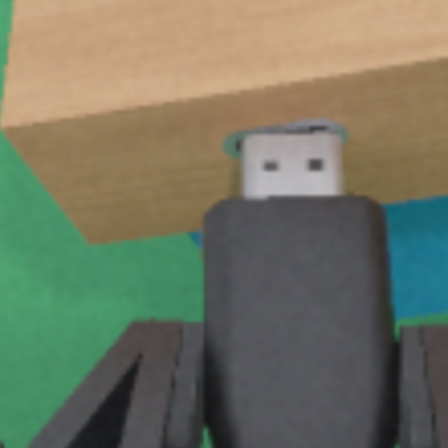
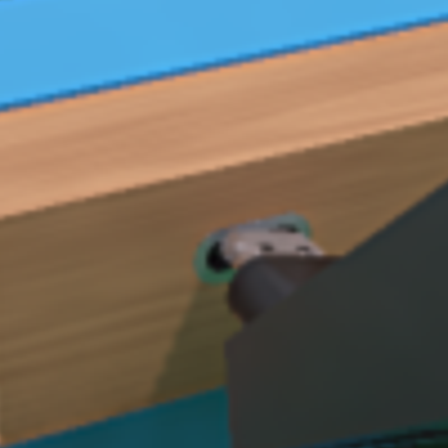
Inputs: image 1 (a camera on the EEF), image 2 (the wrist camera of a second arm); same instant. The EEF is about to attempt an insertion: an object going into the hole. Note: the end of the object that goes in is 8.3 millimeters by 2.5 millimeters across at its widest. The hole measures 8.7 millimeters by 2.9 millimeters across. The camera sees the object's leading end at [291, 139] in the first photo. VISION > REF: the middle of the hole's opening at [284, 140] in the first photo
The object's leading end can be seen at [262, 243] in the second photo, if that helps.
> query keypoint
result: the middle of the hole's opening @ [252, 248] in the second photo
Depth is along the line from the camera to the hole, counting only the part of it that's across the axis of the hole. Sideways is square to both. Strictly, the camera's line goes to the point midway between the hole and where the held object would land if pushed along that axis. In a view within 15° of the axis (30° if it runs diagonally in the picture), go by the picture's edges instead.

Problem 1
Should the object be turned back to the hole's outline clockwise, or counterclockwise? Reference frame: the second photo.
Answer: counterclockwise

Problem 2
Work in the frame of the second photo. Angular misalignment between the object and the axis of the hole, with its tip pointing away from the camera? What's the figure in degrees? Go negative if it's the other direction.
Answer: -2
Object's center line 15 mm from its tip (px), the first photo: [298, 299]
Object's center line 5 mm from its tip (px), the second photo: [292, 272]
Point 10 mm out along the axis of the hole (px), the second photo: [310, 305]
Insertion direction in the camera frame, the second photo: [-0.44, -0.34, 0.83]
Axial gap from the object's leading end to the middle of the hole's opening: 0 mm
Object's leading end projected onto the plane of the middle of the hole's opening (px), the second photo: [260, 241]
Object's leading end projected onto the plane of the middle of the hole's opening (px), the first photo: [291, 136]

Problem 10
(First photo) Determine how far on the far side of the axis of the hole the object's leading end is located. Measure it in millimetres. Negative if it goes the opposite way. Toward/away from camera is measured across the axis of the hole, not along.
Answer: -1
